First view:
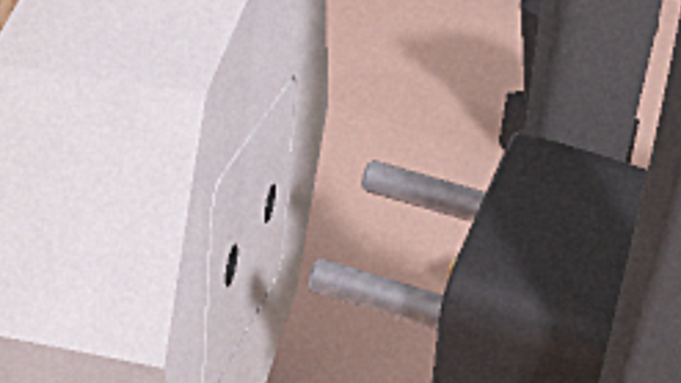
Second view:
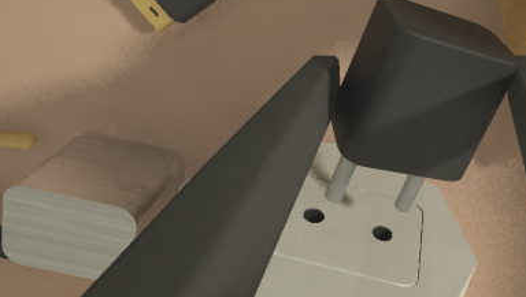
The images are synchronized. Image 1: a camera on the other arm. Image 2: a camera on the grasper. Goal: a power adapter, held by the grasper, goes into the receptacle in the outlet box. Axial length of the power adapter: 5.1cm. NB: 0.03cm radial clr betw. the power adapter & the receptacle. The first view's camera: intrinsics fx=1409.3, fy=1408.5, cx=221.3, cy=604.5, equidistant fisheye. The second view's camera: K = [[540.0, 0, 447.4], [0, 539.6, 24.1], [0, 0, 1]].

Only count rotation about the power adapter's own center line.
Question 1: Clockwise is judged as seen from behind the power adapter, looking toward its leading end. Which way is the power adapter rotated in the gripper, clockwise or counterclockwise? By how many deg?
counterclockwise, 20 degrees
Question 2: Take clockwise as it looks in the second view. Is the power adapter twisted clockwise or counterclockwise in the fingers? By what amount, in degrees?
counterclockwise, 20 degrees
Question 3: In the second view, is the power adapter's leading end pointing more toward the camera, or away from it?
away
